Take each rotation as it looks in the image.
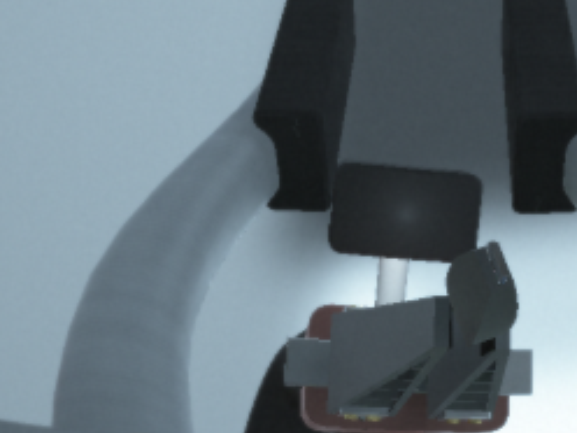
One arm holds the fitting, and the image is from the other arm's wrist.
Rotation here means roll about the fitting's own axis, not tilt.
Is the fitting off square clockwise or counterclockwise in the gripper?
Counterclockwise
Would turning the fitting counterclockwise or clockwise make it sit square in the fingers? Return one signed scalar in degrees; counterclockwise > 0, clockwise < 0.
-21
